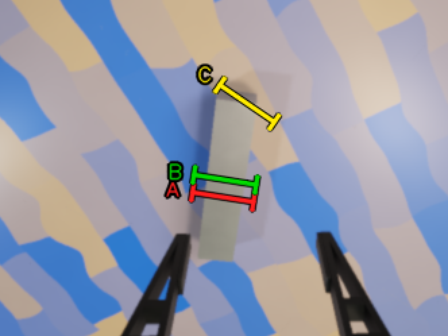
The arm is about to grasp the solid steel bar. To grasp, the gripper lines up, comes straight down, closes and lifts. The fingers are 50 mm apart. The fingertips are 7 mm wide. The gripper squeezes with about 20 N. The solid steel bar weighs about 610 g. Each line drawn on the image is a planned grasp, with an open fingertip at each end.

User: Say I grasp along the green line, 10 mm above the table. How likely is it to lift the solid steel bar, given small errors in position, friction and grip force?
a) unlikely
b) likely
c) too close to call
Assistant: b
